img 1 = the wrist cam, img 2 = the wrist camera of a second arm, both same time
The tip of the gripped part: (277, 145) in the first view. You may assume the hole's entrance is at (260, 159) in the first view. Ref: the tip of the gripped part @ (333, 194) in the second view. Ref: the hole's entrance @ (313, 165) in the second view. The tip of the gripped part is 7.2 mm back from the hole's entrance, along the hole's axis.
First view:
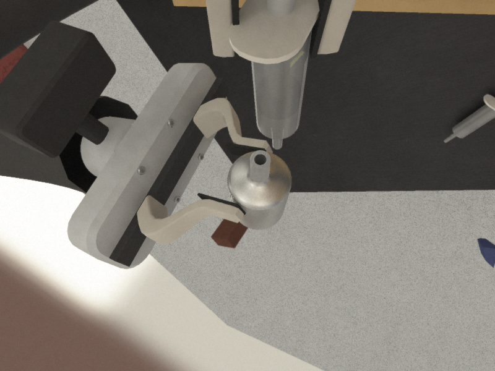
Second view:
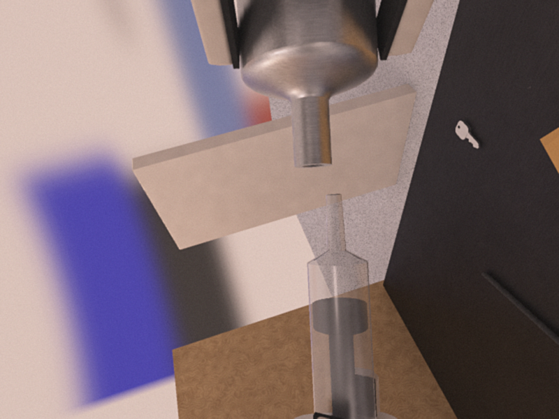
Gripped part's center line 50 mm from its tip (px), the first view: (279, 50)
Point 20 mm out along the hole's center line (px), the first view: (261, 135)
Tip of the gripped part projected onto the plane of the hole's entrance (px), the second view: (332, 166)
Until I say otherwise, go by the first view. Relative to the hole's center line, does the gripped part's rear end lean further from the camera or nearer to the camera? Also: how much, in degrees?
Further, 0.6°
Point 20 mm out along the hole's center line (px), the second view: (317, 246)
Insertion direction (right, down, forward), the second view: [-0.06, -1.00, -0.04]
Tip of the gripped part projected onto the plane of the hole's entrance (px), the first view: (276, 153)
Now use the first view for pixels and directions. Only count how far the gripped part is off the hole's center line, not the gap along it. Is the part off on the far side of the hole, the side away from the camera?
Yes
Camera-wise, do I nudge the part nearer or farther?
nearer
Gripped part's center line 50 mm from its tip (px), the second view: (343, 387)
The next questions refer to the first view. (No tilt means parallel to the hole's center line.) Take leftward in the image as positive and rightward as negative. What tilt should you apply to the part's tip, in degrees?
3.3°
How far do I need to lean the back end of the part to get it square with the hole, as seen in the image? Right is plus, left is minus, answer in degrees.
3.3°
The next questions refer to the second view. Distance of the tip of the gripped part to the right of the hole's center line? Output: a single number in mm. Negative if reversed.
4.8
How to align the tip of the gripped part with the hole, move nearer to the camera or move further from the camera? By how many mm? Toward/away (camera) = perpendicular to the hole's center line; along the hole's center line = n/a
Nearer, 5.9 mm
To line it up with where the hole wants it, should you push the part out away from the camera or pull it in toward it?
Pull in
